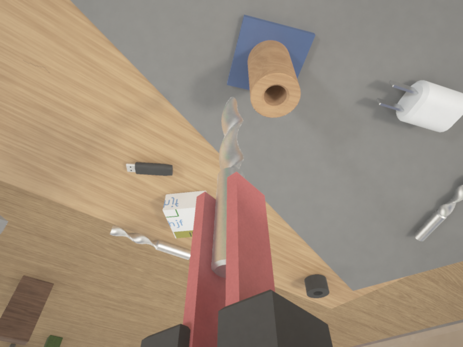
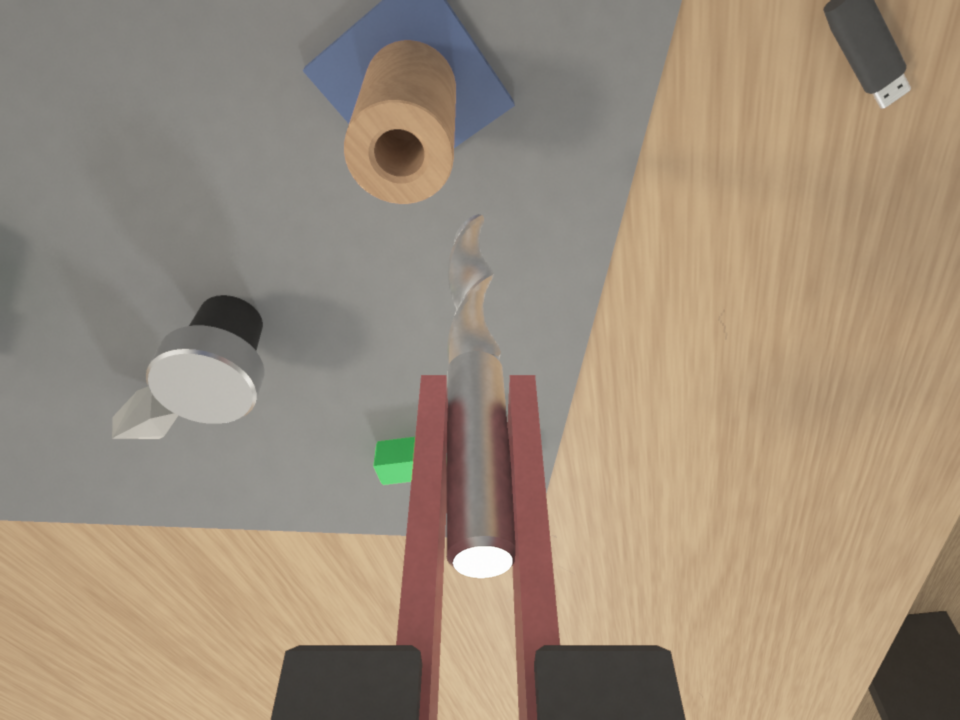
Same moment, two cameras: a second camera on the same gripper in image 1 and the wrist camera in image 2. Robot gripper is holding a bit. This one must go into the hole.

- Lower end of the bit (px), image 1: [232, 105]
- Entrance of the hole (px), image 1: [275, 96]
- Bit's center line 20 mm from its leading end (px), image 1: [232, 131]
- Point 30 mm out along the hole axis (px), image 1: [282, 133]
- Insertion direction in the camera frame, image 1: [0.01, -0.69, 0.72]
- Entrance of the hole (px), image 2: [398, 155]
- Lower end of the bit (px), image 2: [469, 230]
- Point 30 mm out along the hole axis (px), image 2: [386, 225]
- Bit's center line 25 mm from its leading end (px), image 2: [471, 295]
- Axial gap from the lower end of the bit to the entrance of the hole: 8.8 mm
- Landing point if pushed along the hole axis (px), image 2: [469, 210]
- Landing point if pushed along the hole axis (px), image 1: [232, 96]

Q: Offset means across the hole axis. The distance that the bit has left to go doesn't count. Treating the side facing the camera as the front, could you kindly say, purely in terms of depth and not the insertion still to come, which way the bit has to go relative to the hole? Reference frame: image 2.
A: Toward the front

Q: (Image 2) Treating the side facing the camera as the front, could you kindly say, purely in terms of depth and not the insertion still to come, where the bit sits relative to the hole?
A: Behind it

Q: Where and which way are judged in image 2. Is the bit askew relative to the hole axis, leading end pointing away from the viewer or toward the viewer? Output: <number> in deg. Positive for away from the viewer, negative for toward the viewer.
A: 0

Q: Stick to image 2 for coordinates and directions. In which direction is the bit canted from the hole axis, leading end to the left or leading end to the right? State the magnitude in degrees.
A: 1 deg left
